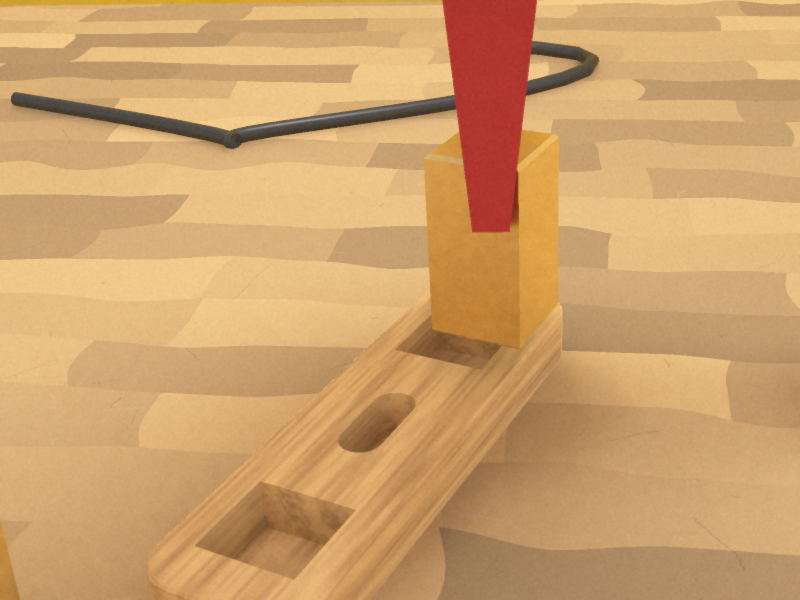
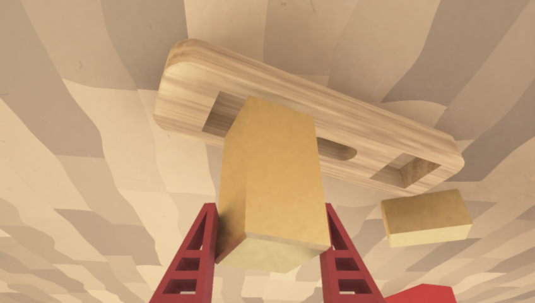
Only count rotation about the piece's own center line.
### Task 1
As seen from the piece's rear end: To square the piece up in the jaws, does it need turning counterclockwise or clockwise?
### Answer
Counterclockwise
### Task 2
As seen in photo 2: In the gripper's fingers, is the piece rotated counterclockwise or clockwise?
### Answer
Clockwise
